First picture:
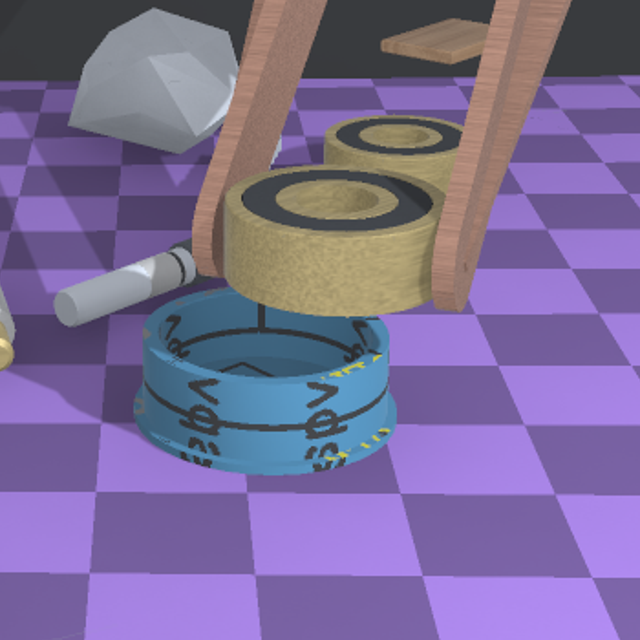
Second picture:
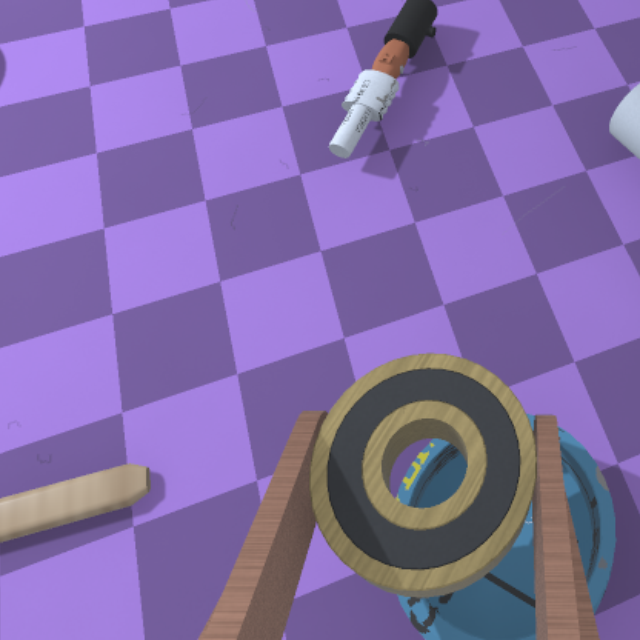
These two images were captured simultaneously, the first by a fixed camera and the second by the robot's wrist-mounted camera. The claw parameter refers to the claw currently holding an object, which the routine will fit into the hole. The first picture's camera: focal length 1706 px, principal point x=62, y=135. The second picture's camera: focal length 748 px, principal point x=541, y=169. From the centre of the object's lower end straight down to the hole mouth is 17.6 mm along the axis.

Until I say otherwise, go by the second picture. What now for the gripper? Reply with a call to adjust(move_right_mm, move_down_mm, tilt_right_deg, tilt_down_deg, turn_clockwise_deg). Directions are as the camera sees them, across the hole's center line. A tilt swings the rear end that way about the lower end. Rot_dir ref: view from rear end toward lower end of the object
adjust(16.2, 6.1, 0, 0, 0)
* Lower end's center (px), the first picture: x=334, y=273
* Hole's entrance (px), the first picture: x=265, y=331
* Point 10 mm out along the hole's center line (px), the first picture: x=265, y=286
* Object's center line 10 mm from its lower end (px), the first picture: x=335, y=225
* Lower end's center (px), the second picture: x=429, y=478
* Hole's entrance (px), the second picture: x=504, y=524
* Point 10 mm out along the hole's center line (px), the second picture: x=505, y=517
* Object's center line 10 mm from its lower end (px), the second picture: x=426, y=468
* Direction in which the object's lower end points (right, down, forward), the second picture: [-0.07, 0.55, 0.83]
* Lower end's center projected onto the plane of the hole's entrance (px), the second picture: x=434, y=494
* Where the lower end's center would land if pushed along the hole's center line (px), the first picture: x=332, y=355
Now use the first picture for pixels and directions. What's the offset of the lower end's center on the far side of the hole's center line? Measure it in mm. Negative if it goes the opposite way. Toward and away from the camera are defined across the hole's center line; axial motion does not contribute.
-10.6
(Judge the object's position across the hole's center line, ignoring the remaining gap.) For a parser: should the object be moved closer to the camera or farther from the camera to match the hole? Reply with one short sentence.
It should be moved farther from the camera.
